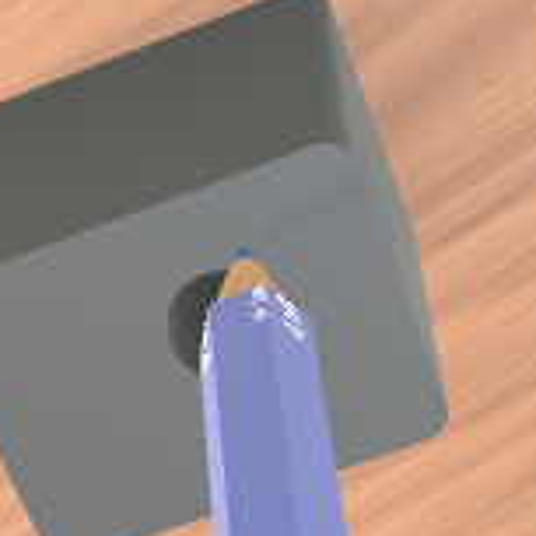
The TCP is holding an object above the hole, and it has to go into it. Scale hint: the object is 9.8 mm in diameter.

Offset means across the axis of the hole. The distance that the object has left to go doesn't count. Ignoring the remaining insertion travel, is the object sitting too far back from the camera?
No.
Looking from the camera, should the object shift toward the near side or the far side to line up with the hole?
Far side
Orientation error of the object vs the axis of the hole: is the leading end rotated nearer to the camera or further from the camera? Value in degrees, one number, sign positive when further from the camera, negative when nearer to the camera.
5
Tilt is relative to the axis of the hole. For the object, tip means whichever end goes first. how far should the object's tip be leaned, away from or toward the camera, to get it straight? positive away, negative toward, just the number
-5°
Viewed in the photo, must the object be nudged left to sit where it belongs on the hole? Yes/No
Yes
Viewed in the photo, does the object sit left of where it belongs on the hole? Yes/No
No
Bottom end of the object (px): (244,253)
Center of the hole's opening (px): (226,325)
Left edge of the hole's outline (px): (166,330)
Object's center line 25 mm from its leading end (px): (257,363)
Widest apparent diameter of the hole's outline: 121 px
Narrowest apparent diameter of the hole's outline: 108 px
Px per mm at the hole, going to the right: 11.0
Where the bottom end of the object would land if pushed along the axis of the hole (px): (243,247)
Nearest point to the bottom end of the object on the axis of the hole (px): (226,331)
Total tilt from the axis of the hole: 5°
